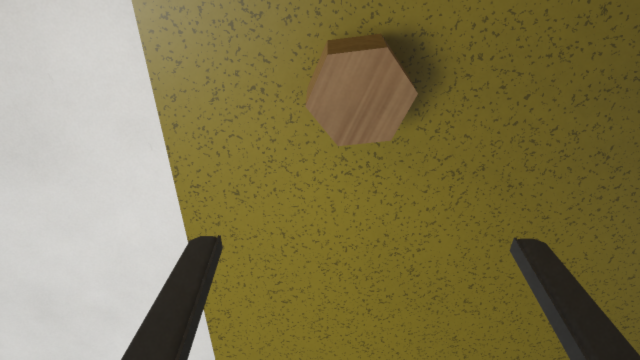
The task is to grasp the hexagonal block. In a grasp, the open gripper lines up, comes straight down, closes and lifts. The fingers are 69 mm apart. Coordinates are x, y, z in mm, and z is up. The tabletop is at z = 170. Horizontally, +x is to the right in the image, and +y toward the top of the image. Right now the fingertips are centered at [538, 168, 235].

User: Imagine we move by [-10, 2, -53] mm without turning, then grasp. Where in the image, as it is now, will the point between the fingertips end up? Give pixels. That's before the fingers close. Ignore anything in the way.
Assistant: [325, 135]

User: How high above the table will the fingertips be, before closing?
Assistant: 11 mm

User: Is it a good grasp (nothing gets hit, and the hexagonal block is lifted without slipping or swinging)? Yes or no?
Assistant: No

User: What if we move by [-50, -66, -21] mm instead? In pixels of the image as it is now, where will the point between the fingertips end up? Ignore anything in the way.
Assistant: [214, 340]
